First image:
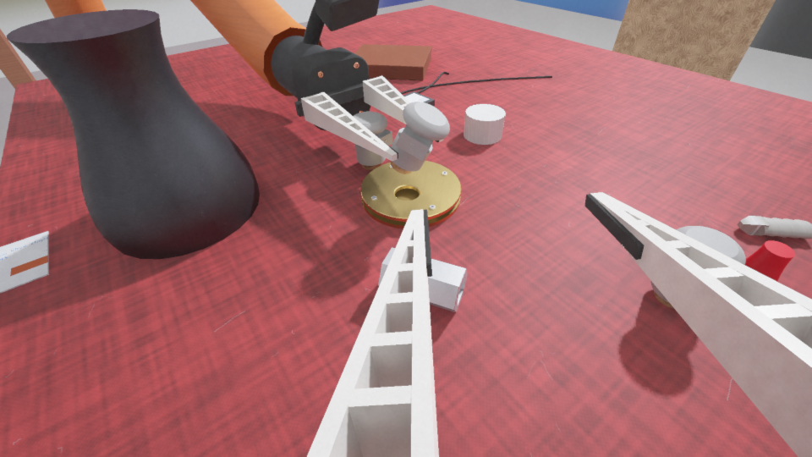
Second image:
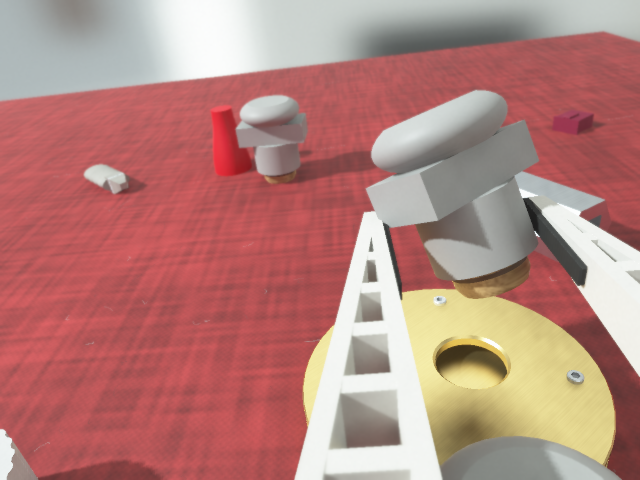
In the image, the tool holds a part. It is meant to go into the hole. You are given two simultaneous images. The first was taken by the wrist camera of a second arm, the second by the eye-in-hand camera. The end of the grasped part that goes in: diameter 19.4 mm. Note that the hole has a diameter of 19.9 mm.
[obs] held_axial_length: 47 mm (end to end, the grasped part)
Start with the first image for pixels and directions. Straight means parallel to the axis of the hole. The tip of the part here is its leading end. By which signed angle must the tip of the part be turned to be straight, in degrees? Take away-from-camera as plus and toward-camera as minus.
-6°

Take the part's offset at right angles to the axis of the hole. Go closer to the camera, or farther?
Farther.

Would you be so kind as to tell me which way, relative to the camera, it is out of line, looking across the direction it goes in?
Toward the camera

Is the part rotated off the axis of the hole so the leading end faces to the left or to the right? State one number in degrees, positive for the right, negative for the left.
-26

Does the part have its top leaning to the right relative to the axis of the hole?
yes

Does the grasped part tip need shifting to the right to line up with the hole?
yes
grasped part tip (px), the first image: (401, 165)
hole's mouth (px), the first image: (407, 192)
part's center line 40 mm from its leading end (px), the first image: (425, 122)
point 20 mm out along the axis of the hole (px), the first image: (406, 171)
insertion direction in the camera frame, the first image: [0.02, 0.74, 0.67]
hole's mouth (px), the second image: (471, 360)
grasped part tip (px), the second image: (494, 283)
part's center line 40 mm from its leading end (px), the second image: (438, 137)
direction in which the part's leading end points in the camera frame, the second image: [0.40, 0.91, 0.14]
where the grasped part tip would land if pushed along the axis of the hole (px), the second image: (488, 358)
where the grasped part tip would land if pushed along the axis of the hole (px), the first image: (402, 194)
